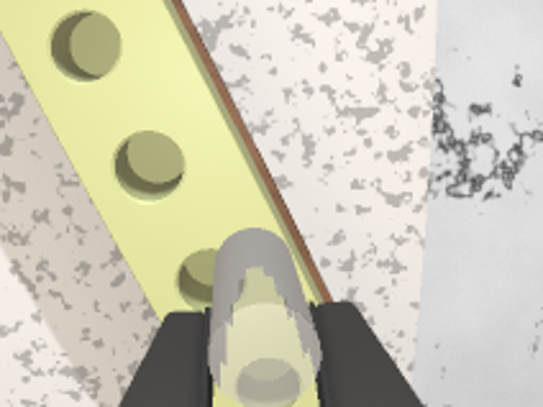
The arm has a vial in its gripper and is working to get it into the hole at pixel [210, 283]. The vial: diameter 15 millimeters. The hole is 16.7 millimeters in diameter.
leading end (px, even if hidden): [253, 264]
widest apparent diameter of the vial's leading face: 70 px
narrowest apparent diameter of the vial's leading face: 67 px
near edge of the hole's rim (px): [212, 252]
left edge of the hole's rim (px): [177, 282]
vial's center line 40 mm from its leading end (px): [261, 333]
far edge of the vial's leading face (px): [251, 298]
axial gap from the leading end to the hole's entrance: 41.8 mm
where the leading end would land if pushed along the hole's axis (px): [251, 212]
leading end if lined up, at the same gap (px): [203, 352]
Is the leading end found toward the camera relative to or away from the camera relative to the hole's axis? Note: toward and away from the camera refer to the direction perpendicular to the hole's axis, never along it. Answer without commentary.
toward
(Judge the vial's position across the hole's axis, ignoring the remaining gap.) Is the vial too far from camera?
No
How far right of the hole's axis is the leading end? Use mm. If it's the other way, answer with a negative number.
9.1
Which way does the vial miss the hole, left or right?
right
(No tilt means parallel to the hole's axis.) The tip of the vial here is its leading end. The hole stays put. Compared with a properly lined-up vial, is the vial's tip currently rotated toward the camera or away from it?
The tip is rotated 4° away from the camera.
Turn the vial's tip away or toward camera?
toward
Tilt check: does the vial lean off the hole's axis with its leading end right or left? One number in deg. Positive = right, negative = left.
-1
